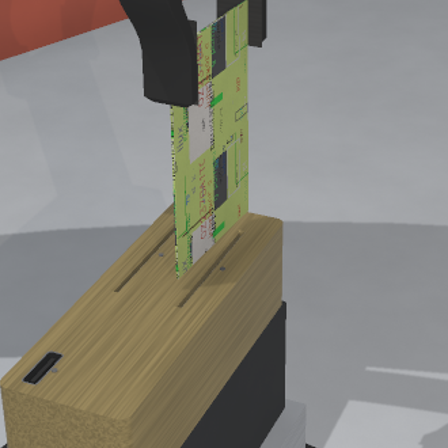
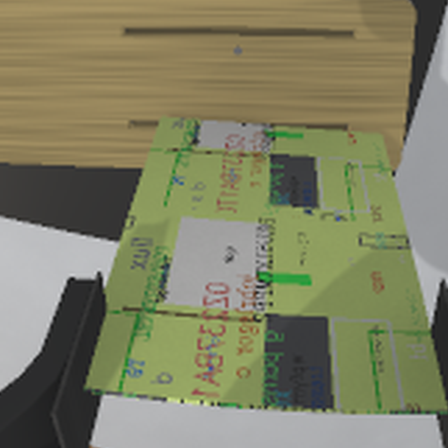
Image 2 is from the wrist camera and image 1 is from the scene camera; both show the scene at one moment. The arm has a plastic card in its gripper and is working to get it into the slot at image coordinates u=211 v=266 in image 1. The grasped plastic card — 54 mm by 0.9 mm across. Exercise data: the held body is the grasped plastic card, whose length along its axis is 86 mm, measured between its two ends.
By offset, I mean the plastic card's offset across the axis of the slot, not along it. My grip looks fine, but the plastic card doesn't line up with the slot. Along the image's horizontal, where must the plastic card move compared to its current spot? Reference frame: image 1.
To the left of it.
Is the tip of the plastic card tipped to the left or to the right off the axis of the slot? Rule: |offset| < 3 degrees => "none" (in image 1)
none
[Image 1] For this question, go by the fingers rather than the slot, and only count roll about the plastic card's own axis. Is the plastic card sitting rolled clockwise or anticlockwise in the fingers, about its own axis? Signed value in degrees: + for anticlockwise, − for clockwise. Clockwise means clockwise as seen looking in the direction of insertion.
-4
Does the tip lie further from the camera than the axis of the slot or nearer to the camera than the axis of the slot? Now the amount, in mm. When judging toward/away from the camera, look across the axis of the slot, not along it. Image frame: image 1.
Further, 8.7 mm
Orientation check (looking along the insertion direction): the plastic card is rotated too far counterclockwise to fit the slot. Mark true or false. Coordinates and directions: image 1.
False
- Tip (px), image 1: (214, 243)
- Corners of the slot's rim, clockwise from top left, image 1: (238, 231), (242, 232), (181, 305), (177, 304)
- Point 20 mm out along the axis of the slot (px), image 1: (210, 219)
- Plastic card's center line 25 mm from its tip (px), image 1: (212, 183)
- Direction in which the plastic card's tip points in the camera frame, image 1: [-0.01, 0.88, 0.48]
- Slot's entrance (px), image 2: (238, 127)
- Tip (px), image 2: (271, 126)
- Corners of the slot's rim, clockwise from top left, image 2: (133, 122), (345, 126), (344, 132), (133, 128)
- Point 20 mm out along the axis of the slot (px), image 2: (233, 168)
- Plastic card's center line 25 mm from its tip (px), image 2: (270, 181)
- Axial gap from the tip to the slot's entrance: 4.6 mm
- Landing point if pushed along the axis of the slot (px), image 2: (272, 118)
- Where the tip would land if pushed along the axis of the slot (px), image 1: (214, 254)
